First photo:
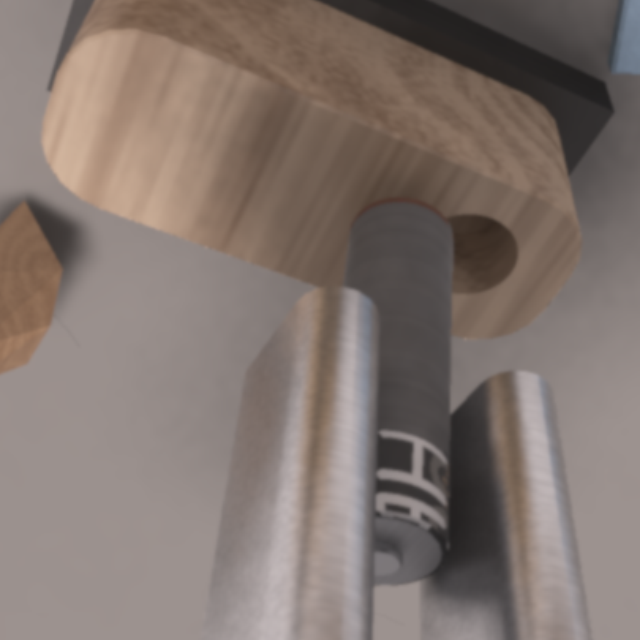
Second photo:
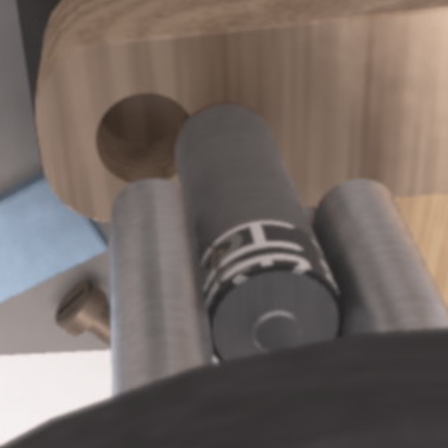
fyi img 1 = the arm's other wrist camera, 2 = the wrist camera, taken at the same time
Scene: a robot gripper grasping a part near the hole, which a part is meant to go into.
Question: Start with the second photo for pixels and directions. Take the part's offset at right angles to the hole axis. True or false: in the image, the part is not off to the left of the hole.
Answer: True
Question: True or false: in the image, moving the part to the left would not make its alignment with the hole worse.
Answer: True
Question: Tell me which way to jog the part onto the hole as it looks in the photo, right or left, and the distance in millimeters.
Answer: Left, 11.0 millimeters
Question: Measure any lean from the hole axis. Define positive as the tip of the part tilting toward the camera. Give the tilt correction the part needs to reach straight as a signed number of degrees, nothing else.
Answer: 4
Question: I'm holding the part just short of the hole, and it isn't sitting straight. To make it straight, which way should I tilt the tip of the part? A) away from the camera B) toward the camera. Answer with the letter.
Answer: B
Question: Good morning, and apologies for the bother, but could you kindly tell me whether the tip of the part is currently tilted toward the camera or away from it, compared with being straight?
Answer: Away
